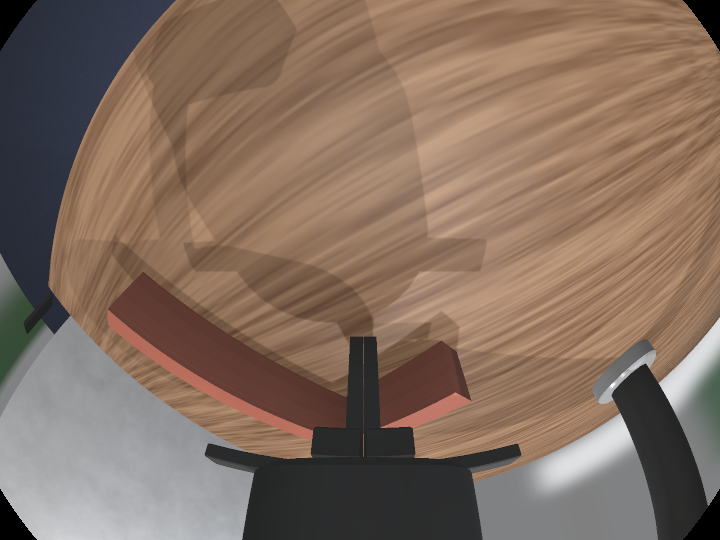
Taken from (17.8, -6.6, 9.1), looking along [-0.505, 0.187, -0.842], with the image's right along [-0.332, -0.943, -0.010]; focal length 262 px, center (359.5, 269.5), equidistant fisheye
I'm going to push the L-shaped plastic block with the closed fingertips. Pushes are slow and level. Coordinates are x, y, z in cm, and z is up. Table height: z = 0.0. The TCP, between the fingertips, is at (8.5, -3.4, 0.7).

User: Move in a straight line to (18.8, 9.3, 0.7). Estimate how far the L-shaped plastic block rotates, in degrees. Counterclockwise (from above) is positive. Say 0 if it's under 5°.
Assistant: 0

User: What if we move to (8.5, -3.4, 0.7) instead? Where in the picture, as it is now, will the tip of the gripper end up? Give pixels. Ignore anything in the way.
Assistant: (363, 348)

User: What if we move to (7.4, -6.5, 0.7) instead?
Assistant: (429, 347)

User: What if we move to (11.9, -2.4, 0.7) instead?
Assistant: (315, 303)

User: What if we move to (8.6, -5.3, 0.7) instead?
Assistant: (400, 337)

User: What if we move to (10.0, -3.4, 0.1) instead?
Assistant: (353, 318)

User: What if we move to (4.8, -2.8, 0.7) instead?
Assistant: (374, 387)
